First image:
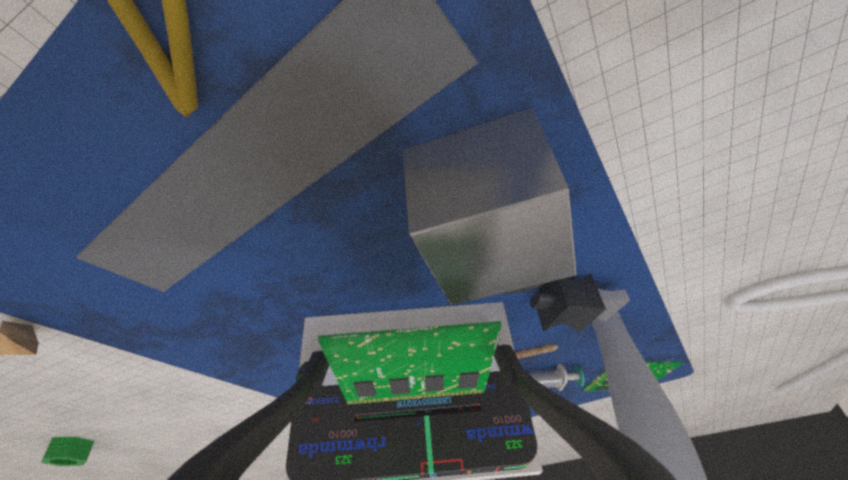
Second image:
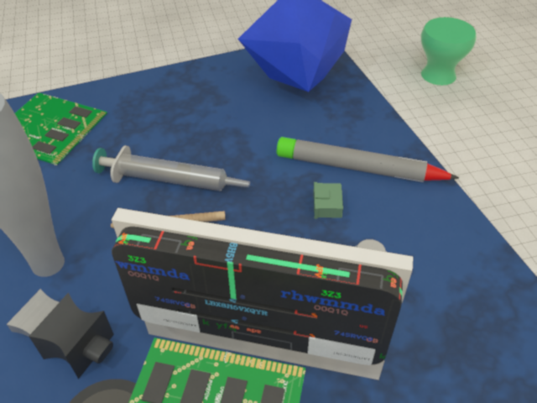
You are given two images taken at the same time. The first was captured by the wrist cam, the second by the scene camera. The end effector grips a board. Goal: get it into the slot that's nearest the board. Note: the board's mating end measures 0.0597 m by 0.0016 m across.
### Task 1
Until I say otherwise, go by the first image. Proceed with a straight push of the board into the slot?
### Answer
Yes. It's lined up and straight, so guide it straight in.
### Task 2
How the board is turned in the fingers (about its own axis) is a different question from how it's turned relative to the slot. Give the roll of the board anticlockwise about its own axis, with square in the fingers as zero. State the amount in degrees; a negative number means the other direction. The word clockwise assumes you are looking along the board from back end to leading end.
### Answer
2.2
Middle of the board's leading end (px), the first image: (416, 396)
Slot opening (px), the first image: (418, 413)
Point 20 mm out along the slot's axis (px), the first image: (416, 398)
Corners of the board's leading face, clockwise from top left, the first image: (350, 400), (481, 389), (481, 392), (350, 404)
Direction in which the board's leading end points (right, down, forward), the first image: [0.02, 0.64, 0.77]
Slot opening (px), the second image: (243, 302)
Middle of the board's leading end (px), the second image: (228, 353)
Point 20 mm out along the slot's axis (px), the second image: (230, 346)
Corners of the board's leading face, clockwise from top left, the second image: (156, 337), (303, 367), (303, 369), (157, 339)
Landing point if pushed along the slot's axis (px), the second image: (243, 302)
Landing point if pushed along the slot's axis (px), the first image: (417, 413)
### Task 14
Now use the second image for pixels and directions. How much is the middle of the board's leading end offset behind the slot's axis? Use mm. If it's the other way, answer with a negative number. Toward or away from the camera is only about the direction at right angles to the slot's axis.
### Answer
0
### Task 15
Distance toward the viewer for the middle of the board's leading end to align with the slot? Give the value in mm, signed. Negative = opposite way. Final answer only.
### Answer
0
